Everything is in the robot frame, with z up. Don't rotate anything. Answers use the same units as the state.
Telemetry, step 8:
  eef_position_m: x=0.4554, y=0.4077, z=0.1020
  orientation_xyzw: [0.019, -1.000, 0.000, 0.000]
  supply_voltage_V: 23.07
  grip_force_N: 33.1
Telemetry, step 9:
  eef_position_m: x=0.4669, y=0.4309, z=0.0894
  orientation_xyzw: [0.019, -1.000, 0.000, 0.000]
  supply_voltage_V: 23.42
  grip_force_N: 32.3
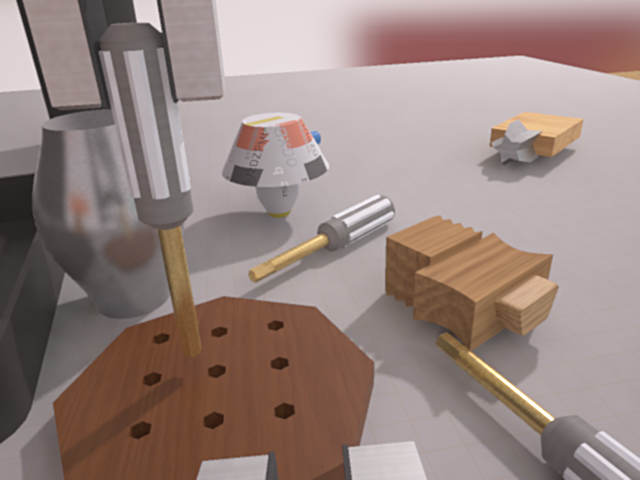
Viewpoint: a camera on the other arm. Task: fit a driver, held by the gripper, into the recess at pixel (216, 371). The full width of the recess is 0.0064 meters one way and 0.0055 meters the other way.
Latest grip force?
32.3 N

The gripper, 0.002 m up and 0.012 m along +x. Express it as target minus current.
x=0.0120, y=0.0000, z=0.0020

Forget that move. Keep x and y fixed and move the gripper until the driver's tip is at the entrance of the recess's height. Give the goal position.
x=0.4669, y=0.4309, z=0.0833
